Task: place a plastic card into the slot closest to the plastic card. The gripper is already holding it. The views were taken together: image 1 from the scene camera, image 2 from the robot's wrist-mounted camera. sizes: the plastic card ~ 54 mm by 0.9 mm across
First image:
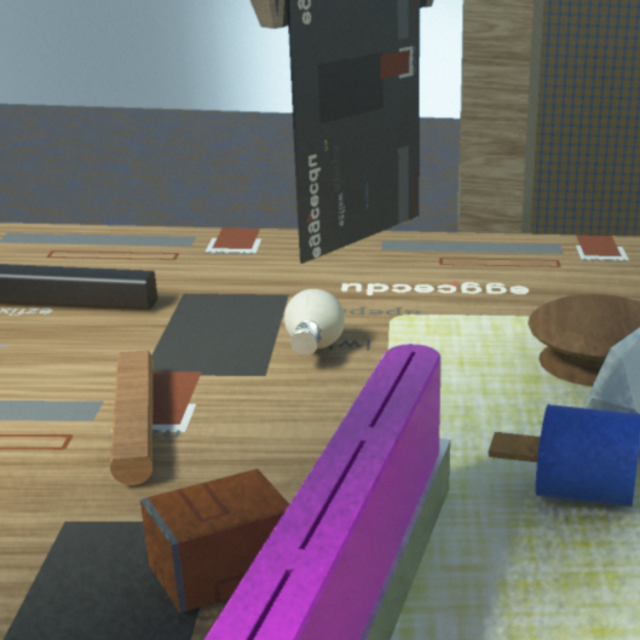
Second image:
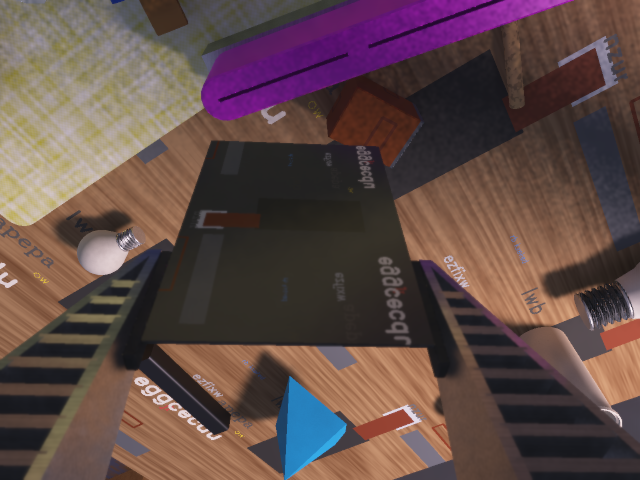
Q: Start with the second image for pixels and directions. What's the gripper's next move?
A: Roll the plastic card 22° anticlockwise, as seen from its back end. Move the plastic card 6.4 mm to the left and 5.6 mm nearer to the camera. Then guide it straight in.
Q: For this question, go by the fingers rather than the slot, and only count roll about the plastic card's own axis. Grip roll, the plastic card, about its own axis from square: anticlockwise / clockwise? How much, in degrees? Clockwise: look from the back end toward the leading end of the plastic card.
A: anticlockwise, 1°
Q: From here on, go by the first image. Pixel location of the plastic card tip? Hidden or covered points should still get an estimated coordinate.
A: (363, 238)
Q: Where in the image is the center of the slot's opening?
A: (394, 386)
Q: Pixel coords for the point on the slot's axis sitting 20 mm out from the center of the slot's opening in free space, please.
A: (393, 326)
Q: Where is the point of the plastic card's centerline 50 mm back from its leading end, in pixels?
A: (359, 54)
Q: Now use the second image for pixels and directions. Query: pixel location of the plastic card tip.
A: (295, 144)
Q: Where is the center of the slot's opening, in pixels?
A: (282, 78)
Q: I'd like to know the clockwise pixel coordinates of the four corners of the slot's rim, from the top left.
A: (220, 98), (345, 53), (346, 57), (221, 101)
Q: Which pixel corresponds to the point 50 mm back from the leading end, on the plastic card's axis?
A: (293, 232)
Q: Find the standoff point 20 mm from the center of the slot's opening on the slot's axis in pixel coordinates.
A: (280, 96)
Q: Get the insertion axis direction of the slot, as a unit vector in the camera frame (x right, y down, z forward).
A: [-0.03, -0.59, 0.81]
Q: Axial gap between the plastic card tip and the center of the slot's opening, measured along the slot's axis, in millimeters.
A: 47.4 mm
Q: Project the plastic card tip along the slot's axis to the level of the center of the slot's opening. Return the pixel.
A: (297, 93)
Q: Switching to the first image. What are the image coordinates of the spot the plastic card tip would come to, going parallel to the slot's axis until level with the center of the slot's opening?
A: (366, 388)
